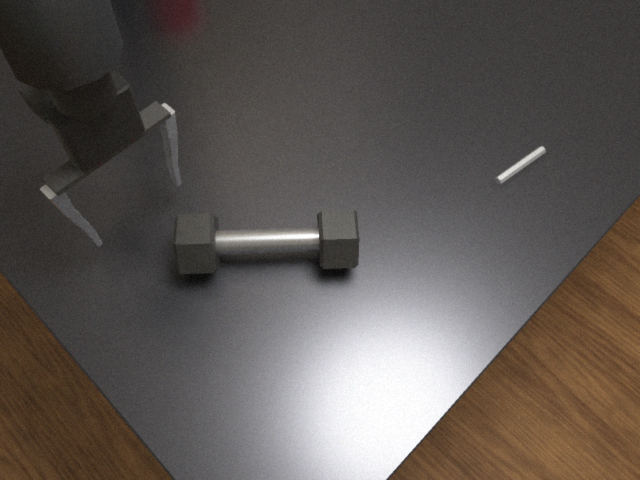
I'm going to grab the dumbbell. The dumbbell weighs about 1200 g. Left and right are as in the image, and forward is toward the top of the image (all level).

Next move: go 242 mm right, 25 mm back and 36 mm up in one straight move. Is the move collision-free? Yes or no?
No
